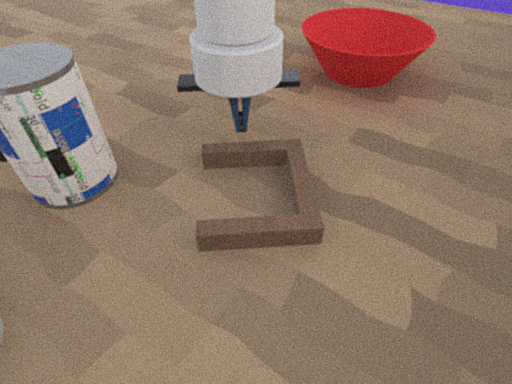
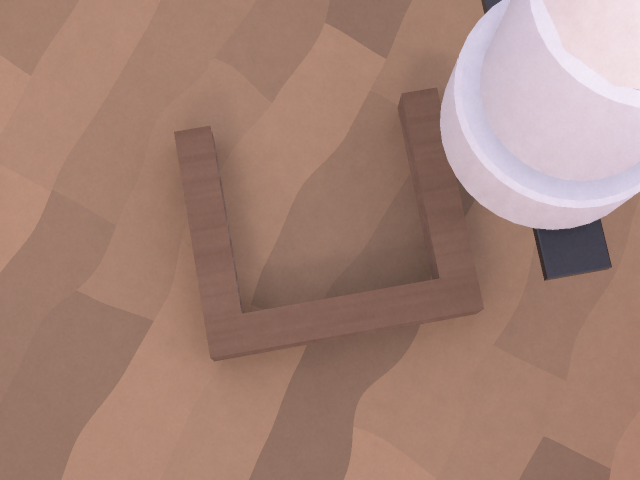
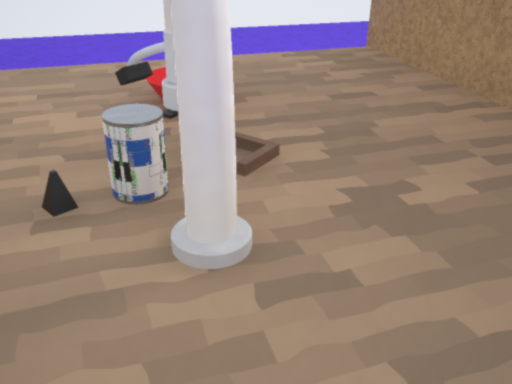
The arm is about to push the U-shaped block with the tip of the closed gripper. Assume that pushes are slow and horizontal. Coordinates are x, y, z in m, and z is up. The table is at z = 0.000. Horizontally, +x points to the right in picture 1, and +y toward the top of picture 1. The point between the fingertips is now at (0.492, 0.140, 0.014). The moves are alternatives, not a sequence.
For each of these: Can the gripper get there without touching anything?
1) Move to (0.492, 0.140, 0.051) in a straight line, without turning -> Yes
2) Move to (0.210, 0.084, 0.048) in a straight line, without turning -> No
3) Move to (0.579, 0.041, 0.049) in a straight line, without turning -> Yes
